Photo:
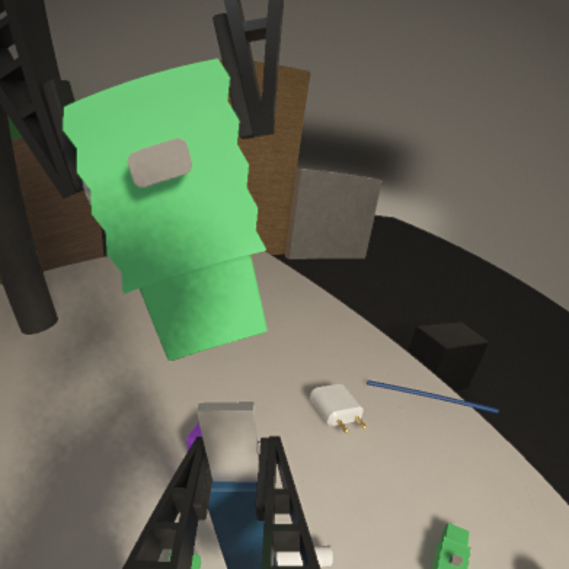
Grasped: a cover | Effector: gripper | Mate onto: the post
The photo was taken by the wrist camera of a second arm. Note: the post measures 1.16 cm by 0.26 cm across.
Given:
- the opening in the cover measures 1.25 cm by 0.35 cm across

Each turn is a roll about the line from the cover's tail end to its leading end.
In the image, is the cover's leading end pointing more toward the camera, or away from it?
Away
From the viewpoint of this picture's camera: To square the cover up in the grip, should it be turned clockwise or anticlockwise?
Clockwise
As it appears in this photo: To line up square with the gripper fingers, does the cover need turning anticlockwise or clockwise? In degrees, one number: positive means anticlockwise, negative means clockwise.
-14.7
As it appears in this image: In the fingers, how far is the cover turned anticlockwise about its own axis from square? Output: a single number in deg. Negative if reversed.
14.7
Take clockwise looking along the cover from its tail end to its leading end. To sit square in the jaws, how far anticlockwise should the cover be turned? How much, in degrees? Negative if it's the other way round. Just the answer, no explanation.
-14.7
